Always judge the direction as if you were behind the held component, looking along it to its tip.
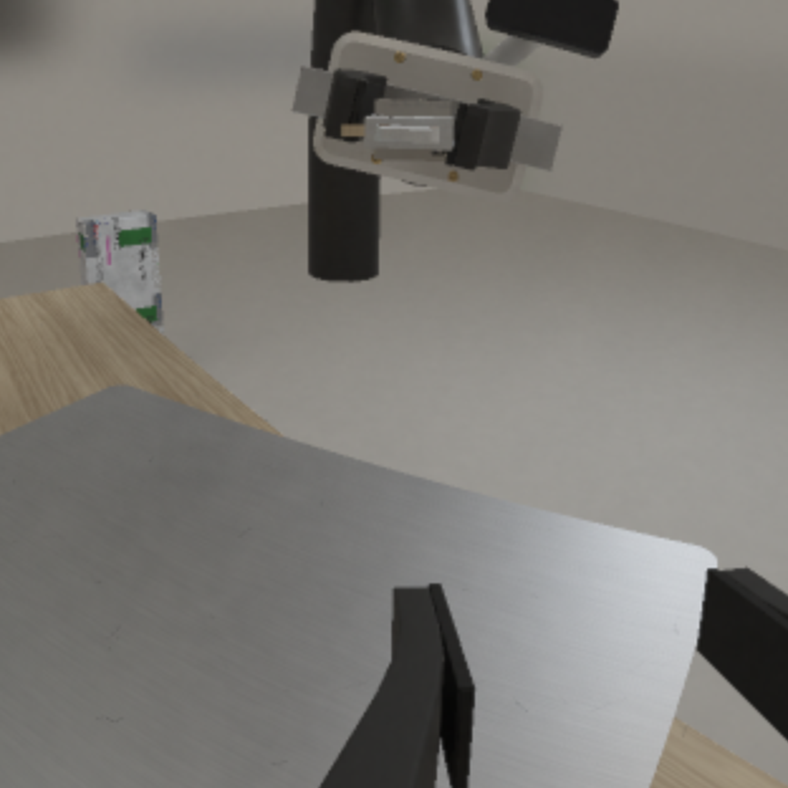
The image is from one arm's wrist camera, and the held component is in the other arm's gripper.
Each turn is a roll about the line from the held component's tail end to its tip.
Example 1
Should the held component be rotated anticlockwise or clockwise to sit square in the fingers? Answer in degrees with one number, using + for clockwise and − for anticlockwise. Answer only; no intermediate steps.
-11
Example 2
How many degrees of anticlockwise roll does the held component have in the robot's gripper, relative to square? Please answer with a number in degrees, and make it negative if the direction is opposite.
-11
